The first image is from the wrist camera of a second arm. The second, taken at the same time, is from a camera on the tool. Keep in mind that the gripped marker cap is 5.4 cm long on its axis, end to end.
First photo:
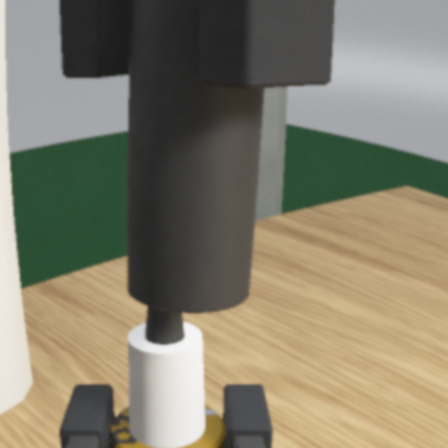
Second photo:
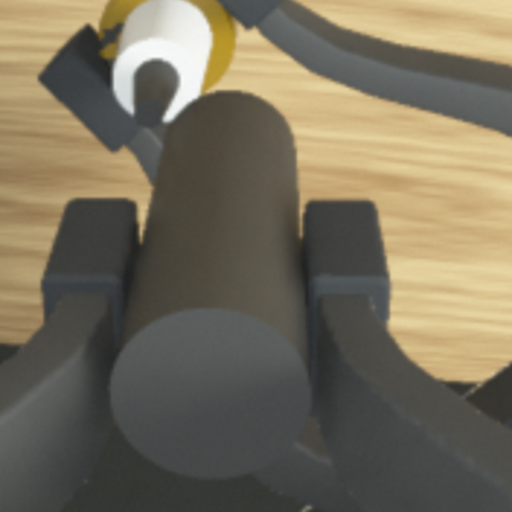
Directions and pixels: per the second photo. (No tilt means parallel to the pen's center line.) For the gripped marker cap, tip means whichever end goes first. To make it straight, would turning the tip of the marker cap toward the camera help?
Yes
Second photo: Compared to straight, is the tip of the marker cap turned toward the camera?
No
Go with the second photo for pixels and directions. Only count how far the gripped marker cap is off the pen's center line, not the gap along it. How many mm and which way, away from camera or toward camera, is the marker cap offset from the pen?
3 mm away from the camera.
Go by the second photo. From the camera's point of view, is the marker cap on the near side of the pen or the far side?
The far side.
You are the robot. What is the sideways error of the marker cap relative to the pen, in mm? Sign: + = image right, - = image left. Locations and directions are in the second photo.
+10 mm
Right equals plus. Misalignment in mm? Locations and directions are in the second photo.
10 mm
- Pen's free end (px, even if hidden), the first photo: [163, 268]
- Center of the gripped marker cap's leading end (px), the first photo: [188, 291]
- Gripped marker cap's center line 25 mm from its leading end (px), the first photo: [196, 98]
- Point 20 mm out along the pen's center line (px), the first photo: [161, 131]
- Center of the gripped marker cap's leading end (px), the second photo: [229, 152]
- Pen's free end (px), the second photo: [148, 113]
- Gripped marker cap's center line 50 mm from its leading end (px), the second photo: [212, 368]
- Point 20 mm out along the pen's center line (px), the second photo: [132, 186]
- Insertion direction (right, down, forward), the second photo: [-0.02, -0.51, 0.86]
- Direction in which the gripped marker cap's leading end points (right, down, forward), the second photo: [-0.02, -0.46, 0.89]
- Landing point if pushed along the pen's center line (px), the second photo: [229, 150]
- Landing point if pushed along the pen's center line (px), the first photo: [188, 295]
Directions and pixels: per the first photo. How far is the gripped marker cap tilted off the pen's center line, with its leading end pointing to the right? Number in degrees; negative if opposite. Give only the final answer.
-2.2
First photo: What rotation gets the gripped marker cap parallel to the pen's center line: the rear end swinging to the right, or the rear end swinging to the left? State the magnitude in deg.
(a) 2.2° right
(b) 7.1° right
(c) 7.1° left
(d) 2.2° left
d
